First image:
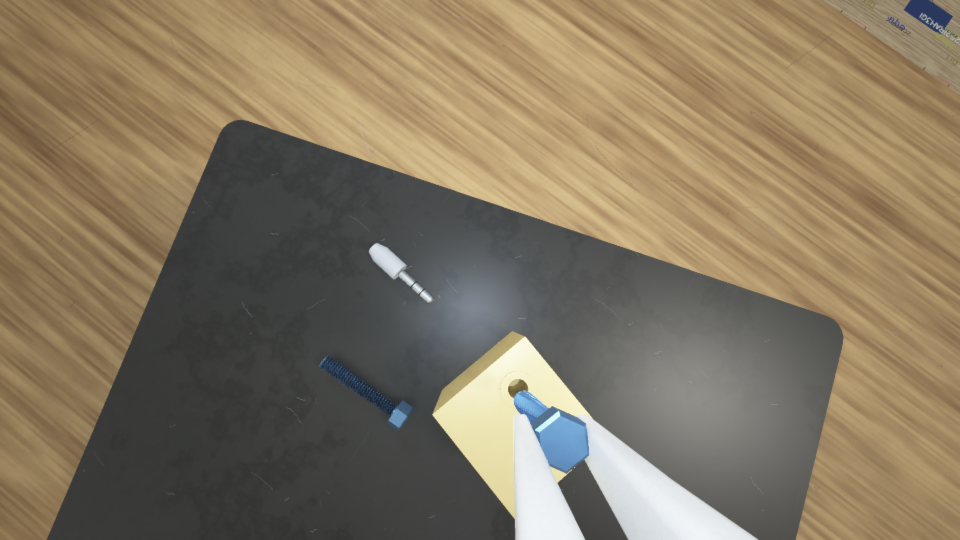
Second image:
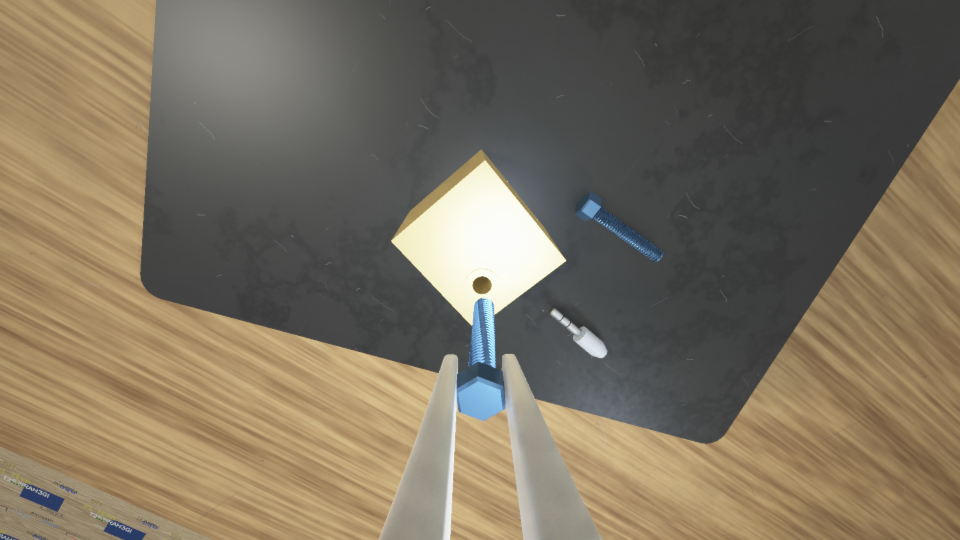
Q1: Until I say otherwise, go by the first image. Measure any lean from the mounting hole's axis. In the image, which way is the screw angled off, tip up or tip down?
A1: Tip down
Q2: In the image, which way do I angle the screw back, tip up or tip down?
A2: Tip up
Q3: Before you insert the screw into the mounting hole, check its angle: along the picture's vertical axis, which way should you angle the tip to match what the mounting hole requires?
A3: Up
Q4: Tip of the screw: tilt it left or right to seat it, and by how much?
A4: Right by 3°
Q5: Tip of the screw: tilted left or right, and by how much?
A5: Left by 3°
